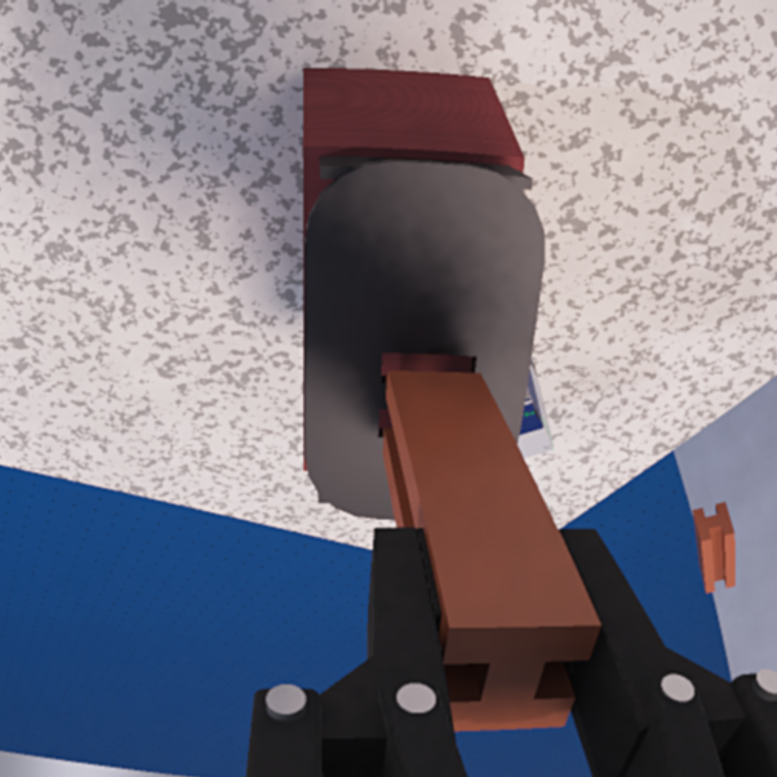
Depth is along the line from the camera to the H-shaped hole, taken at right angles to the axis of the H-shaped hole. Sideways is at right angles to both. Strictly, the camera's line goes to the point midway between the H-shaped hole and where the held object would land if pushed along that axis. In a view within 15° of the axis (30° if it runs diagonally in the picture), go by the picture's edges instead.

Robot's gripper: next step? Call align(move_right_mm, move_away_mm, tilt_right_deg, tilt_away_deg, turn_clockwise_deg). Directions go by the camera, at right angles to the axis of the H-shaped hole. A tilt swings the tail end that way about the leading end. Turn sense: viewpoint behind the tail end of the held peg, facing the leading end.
align(0.3, -0.4, 0, 0, 0)
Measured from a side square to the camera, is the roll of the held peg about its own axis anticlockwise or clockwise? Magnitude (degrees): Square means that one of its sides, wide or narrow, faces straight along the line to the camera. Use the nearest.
Clockwise, 22°
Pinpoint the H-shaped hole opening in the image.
x=426, y=397
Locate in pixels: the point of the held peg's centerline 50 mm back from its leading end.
x=471, y=540
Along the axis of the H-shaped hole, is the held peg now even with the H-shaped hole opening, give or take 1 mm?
No
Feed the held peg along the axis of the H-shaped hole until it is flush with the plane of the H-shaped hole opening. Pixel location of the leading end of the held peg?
x=425, y=399
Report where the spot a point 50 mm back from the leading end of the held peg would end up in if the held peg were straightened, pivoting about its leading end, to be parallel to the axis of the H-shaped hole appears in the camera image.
x=470, y=540
